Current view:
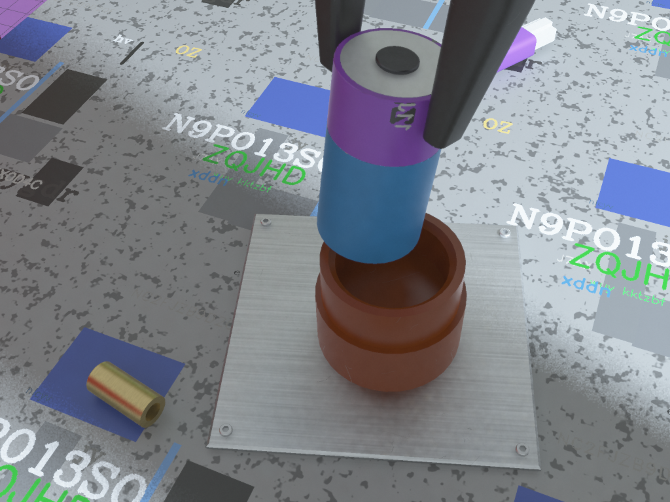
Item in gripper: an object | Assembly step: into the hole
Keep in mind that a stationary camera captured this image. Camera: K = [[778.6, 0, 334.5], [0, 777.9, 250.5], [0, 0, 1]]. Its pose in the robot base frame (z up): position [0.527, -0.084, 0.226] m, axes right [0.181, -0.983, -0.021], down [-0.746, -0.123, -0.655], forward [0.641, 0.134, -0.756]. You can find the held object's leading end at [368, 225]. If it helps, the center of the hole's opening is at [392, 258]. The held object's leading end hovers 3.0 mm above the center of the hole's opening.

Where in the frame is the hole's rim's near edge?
[391, 303]
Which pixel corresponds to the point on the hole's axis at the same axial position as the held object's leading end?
[392, 251]
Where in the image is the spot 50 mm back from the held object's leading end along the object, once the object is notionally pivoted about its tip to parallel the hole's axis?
[370, 98]
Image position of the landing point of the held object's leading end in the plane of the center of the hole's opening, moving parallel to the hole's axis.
[368, 231]
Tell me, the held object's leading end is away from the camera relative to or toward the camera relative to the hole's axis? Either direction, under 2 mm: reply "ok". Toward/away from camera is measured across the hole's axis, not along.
away
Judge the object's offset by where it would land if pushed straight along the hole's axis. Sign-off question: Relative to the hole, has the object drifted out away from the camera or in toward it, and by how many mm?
Out away from the camera, 10.7 mm
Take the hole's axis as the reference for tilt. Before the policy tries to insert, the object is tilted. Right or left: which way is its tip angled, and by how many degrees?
Left, 6 degrees
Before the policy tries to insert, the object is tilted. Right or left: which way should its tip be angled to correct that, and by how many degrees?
Right, 6 degrees
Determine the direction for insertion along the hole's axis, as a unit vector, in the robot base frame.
[0.00, 0.00, -1.00]
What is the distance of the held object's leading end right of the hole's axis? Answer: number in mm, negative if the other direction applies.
-7.8
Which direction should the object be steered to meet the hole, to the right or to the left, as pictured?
It should be steered to the right.
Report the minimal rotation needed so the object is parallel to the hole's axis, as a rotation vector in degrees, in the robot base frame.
[-6, -2, 0]
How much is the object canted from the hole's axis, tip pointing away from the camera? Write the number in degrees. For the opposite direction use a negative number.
-2
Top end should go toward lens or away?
toward
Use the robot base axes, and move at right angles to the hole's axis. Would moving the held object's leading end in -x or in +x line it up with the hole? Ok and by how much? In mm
-x, 9.7 mm
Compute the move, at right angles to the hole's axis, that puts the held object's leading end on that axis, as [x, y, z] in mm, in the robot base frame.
[-9.7, -9.0, 0.0]
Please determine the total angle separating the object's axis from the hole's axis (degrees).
6 degrees
